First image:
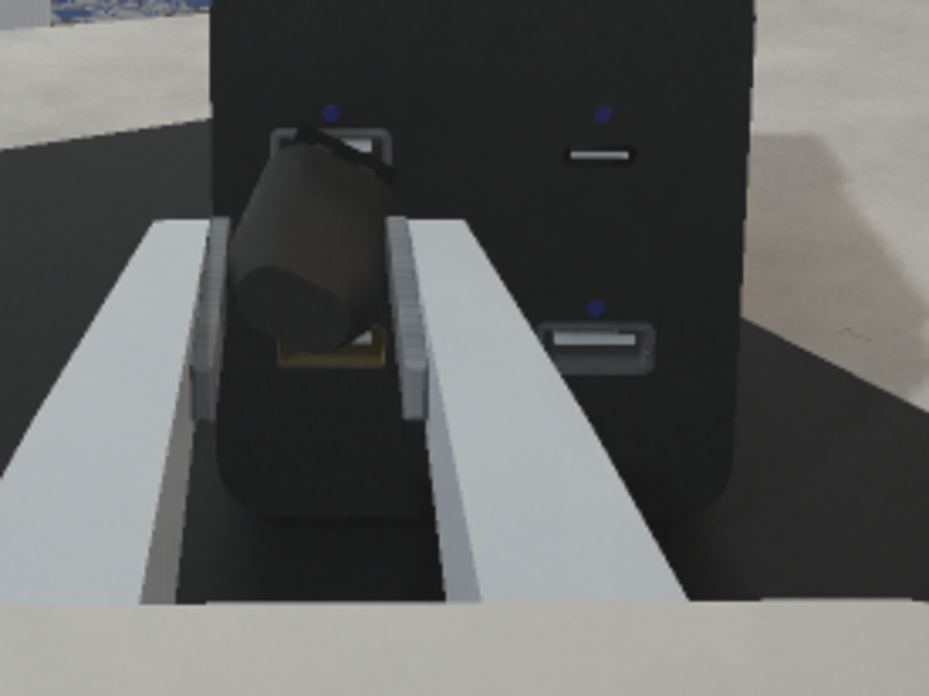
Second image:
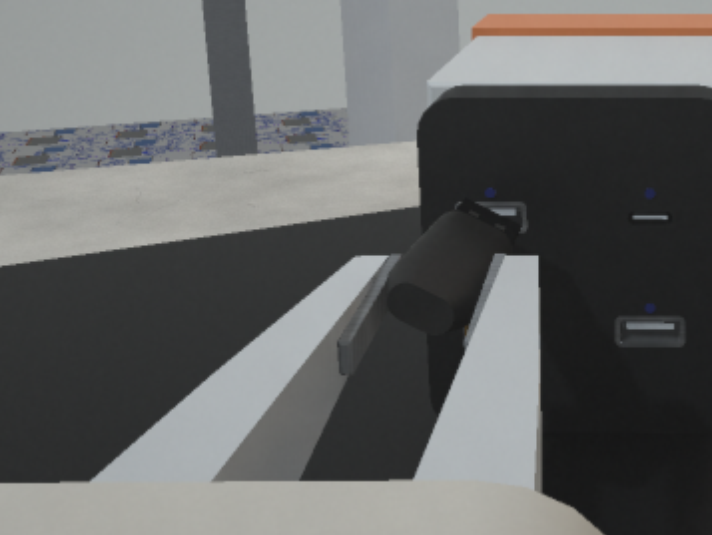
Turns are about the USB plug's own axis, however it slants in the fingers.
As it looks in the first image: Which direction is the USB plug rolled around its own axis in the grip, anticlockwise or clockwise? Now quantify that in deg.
25.8° clockwise
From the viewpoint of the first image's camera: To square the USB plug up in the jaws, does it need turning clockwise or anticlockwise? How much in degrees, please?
25.8° anticlockwise
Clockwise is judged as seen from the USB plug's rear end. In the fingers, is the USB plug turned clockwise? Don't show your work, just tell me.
yes
